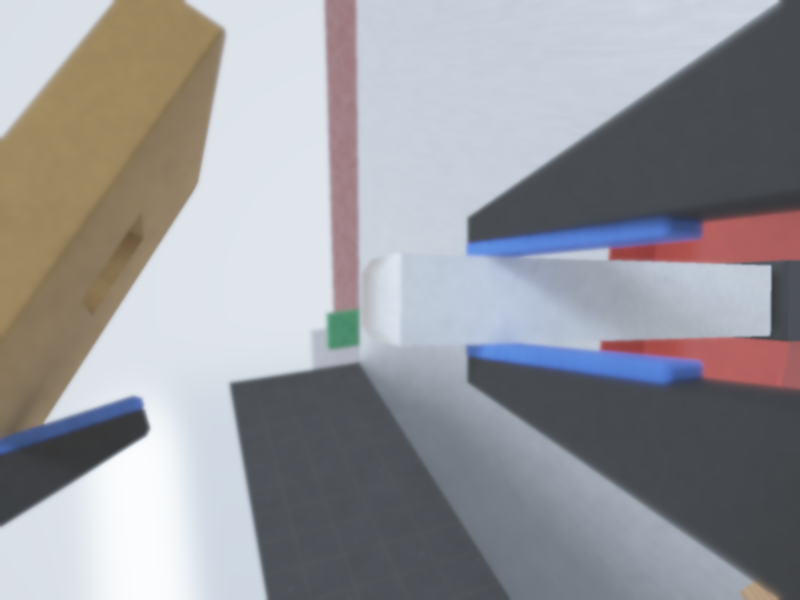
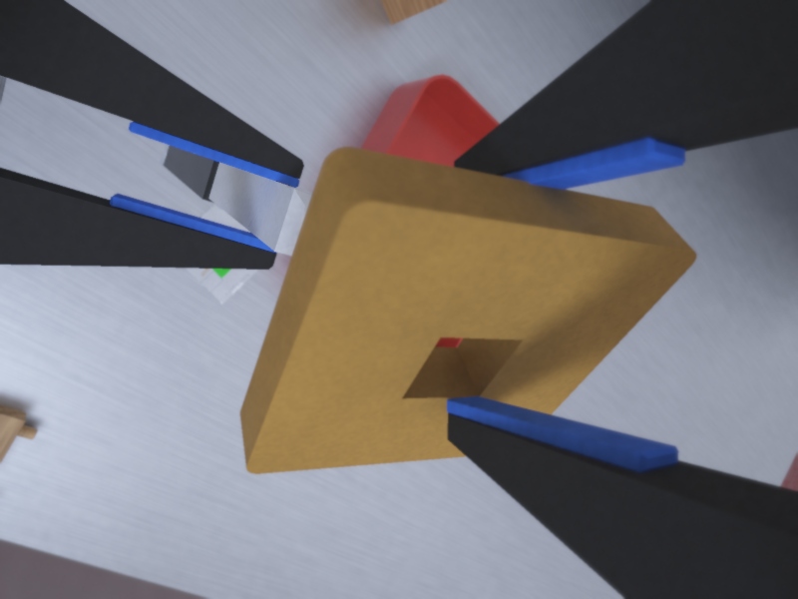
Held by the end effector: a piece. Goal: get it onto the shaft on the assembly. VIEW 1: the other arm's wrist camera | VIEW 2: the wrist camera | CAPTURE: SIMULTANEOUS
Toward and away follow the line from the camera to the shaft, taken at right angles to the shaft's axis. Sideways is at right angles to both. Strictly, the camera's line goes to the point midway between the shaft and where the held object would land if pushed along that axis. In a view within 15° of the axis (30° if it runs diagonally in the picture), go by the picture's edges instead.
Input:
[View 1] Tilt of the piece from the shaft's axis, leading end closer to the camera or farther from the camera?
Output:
Closer

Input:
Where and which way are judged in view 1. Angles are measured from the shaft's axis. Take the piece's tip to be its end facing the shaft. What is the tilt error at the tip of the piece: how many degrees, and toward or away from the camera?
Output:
4° toward the camera

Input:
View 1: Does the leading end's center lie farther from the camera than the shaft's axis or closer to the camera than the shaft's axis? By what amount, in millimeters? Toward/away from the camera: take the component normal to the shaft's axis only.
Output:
Farther, 8 mm

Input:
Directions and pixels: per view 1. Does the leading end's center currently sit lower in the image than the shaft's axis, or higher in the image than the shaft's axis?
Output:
Higher

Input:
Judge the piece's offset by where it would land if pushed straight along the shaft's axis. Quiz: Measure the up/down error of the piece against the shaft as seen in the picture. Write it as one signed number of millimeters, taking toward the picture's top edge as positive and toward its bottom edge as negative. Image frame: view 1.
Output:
+3 mm

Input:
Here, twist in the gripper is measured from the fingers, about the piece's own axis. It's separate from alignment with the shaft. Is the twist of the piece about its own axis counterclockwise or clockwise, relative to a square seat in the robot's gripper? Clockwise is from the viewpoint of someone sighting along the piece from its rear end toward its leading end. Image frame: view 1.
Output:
Clockwise

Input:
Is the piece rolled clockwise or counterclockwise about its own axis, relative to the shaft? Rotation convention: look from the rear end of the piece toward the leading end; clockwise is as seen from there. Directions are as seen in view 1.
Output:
Counterclockwise

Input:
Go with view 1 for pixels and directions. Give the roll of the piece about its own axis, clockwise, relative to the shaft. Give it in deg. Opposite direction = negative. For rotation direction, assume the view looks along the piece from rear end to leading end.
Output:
-11

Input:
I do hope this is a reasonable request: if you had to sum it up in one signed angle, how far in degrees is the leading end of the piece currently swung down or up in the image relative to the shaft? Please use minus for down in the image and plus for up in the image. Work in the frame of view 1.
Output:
-29°

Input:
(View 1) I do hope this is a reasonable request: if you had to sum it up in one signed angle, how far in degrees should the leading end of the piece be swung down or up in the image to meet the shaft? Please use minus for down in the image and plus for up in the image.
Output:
+29°

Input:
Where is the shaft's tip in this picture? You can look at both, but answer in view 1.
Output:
[369, 299]

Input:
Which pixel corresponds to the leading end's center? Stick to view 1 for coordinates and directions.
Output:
[115, 266]

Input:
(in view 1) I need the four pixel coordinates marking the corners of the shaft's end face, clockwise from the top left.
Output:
[362, 272], [379, 270], [378, 328], [361, 325]

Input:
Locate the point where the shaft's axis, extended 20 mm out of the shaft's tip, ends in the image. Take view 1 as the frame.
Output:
[187, 299]

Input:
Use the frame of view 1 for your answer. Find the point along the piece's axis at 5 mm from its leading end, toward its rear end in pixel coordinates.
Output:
[71, 243]

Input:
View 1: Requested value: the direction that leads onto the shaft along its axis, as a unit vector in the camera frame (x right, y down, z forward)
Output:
[0.94, 0.00, 0.35]

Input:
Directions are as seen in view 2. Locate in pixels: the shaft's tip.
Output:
[317, 231]

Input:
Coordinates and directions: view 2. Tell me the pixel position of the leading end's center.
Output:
[438, 318]

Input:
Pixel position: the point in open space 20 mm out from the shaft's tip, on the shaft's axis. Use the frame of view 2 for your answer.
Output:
[370, 261]

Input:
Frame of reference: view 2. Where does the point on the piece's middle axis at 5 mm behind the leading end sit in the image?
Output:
[452, 348]

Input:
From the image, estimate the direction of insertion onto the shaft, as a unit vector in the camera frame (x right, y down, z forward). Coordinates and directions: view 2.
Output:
[-0.46, -0.30, 0.84]

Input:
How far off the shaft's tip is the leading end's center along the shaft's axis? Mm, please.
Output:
28 mm

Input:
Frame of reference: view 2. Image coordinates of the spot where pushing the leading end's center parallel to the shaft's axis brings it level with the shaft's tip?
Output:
[352, 264]

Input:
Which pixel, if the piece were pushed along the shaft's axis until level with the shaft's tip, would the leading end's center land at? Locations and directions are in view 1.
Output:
[351, 271]

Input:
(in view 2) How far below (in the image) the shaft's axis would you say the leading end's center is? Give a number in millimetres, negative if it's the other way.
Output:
2

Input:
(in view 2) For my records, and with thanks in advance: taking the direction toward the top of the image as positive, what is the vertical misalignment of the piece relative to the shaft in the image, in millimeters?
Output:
-2 mm
